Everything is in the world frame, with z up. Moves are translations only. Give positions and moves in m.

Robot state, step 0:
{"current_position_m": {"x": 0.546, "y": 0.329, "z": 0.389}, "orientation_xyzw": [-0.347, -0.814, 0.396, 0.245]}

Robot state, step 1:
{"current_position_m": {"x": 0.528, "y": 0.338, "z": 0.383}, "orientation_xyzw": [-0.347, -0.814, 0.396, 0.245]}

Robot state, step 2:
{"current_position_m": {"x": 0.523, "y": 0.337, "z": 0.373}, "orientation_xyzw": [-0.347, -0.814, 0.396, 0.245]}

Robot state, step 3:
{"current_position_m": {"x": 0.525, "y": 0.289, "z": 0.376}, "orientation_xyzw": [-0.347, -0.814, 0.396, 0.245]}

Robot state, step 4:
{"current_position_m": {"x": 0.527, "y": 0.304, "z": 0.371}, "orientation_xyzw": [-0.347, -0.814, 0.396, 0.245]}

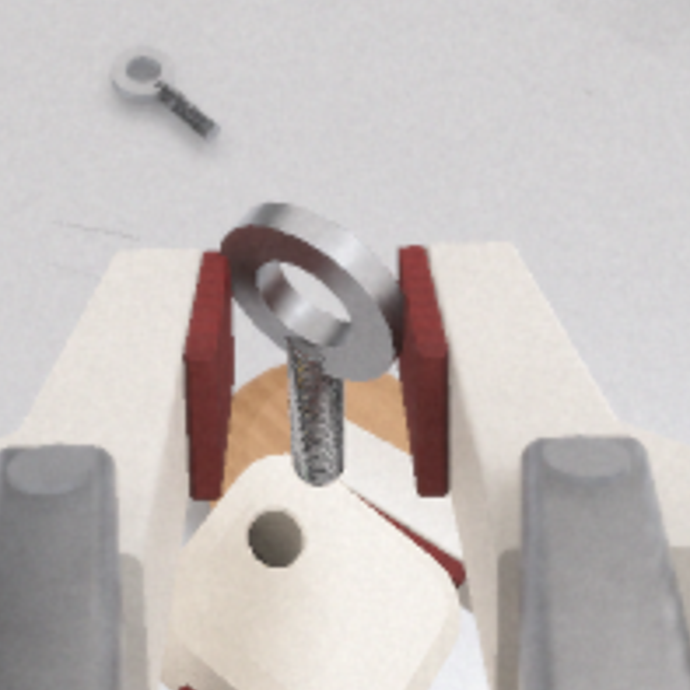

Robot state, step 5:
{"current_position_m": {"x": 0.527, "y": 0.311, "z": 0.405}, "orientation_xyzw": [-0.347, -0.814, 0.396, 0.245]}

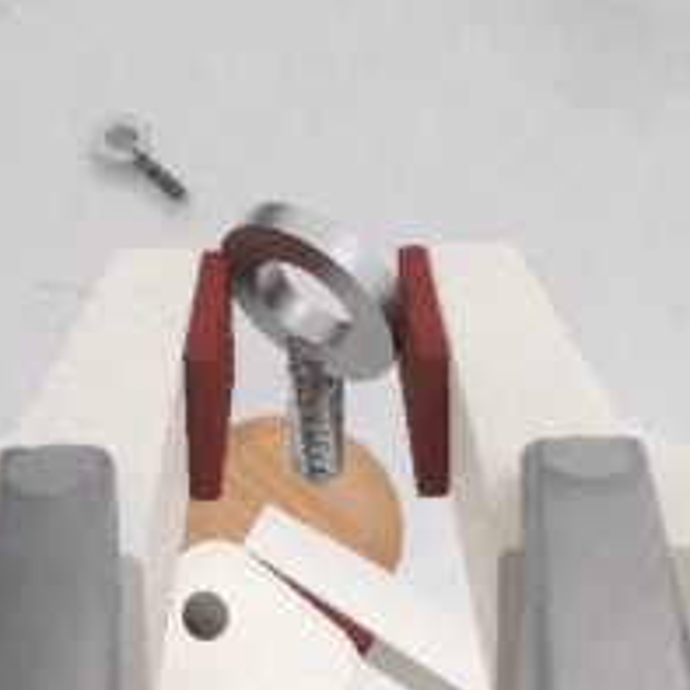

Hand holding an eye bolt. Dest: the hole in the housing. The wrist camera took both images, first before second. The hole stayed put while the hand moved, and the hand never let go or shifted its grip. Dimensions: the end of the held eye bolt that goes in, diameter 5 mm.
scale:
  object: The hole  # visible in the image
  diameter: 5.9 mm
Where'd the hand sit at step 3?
{"x": 0.525, "y": 0.289, "z": 0.376}
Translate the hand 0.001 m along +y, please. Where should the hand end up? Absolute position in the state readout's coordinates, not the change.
{"x": 0.527, "y": 0.312, "z": 0.405}
